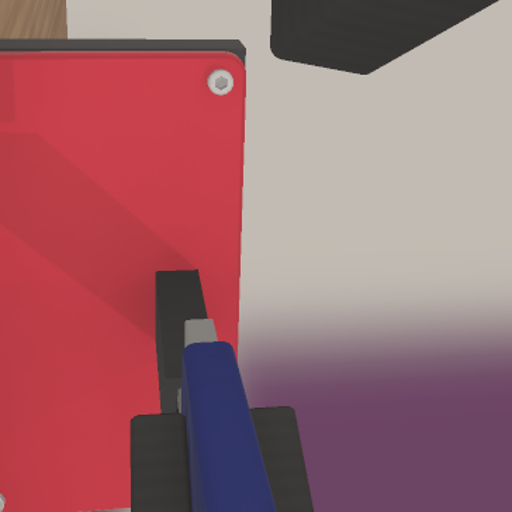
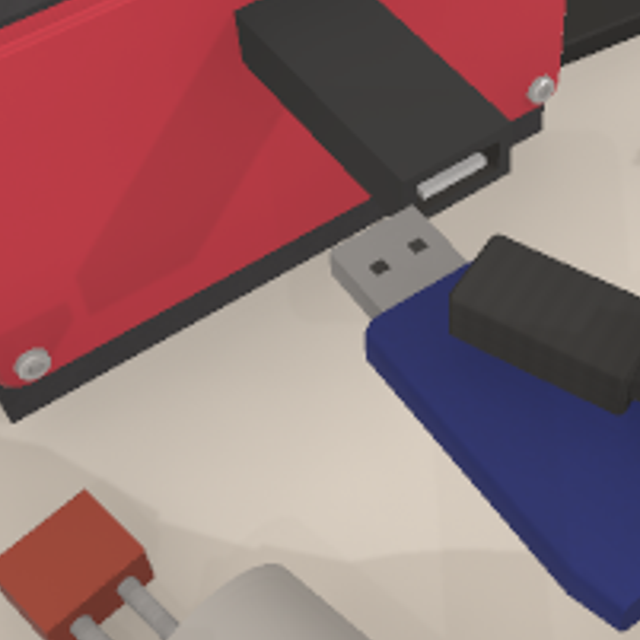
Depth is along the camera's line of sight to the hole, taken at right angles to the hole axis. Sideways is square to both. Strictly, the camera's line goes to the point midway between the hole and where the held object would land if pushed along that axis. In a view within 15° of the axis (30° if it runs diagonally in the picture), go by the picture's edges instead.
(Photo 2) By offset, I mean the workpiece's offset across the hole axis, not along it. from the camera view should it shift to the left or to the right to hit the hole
to the right
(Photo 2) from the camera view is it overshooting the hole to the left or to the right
to the left
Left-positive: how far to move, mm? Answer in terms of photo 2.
-12.6 mm
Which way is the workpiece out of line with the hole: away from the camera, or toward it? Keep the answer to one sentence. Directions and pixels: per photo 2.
It is out of line toward the camera.
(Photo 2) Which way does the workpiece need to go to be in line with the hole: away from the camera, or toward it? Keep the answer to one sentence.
It needs to go away from the camera.
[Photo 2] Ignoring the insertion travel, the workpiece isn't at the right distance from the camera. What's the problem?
It's too close to the camera.
